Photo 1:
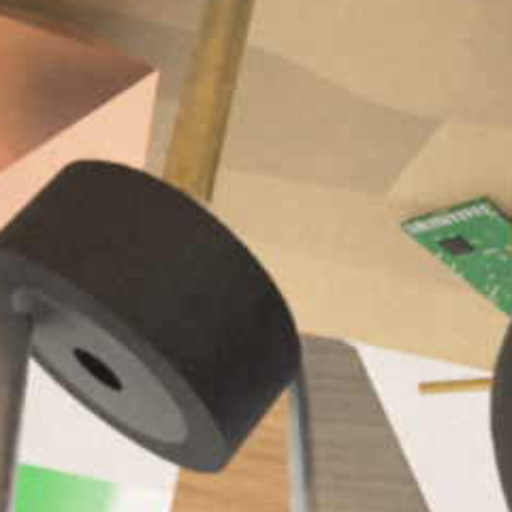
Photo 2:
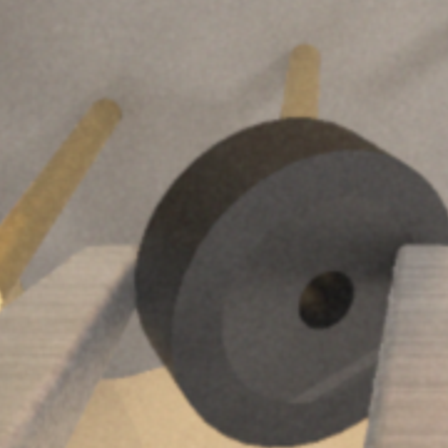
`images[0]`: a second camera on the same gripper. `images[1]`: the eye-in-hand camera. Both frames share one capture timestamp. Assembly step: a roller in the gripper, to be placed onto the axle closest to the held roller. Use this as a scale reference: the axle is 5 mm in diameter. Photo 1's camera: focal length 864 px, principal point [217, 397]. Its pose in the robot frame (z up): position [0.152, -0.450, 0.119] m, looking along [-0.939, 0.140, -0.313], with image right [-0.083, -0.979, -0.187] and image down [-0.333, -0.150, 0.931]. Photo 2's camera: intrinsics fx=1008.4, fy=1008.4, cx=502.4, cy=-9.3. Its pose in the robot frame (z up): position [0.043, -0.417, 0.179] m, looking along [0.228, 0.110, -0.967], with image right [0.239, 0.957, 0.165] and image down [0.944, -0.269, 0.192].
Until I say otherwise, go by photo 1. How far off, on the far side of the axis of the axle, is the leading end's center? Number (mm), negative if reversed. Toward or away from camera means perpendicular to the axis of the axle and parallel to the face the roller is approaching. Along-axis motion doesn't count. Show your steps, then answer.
Photo 1: leading end at [179, 276], axle at [183, 203]
Photo 2: leading end at [275, 251], axle at [290, 209]
Let g be the gap along the axis, d the offset away from photo 1's camera, and s the offset to the right in photo 1
s ≈ 1.2 mm
In photo 1 it looks 6.2 mm out along the axis: 0.86 g + 0.5 d = 6.2
In photo 2 it looks 4.0 mm out along the axis: 0.39 g - 0.91 d + 0.13 s = 4.0
Solving: g = 7.7 mm, d = -0.9 mm
So: -0.9
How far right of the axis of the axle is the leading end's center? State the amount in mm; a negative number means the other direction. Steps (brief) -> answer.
Leading end at [179, 276], axle at [183, 203]
Gap along the axis ≈ 7.7 mm
Pushed straight on, it lands at [196, 201]
Its miss has a component of 12.6 px right
Scale that way ≈ 10.94 px/mm
Offset = 12.6 / 10.94 = 1.2 mm
So: 1.2
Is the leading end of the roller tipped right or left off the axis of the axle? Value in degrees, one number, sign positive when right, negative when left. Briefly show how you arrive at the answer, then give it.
Leading end at [179, 276]
10 mm back along its center line: [108, 358]
If it were straight, that would be at [155, 381]
The difference has a component of 51.6 px left
At about 11.86 px/mm, that's 51.6 / 11.86 = 4.4 mm
Its rear end leans asin(4.4 / 10) = 26° that way, so its leading end points right
So: 26
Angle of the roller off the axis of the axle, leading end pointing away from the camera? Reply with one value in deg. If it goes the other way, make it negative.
1
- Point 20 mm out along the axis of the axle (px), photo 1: [135, 406]
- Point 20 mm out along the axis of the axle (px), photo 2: [280, 304]
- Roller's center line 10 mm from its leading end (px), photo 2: [320, 293]
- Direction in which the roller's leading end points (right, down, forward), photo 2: [-0.58, -0.17, 0.80]
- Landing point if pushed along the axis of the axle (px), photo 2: [279, 218]
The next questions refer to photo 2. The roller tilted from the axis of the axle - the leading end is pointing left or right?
Left
